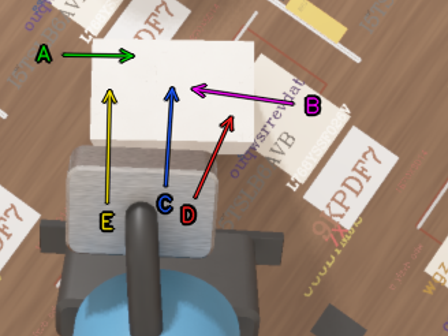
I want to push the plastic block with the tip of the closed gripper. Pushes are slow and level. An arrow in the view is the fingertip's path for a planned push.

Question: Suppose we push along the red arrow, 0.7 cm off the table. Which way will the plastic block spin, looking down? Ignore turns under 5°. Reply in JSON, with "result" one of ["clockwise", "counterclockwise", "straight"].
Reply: {"result": "counterclockwise"}
